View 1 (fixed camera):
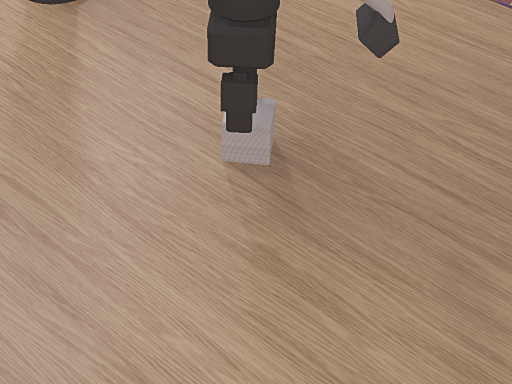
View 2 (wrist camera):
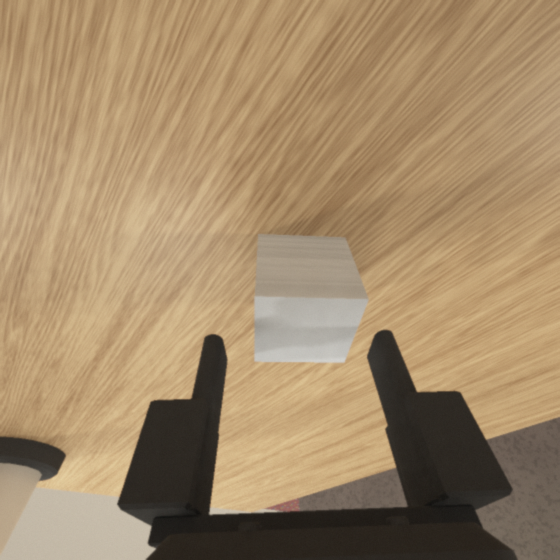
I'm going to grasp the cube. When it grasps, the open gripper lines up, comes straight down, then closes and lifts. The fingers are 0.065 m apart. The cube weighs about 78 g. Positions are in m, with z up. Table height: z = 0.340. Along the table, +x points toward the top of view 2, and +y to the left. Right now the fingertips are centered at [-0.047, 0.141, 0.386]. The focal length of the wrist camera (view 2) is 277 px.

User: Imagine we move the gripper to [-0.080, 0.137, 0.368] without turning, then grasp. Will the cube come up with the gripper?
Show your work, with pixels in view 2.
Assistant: Open fingertips: [243, 355] and [356, 352]
Their height above the table: 0.028 m
Way in: clear.
Between the pads: nothing. They close 0.005 m to the side of it.
Answer: No.

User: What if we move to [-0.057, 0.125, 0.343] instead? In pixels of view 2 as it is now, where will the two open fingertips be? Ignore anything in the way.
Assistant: [265, 296] and [374, 293]

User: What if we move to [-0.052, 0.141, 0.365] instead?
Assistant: [231, 320] and [357, 317]

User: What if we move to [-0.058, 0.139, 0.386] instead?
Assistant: [233, 362] and [369, 358]

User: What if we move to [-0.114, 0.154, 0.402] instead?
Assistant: [215, 443] and [330, 439]
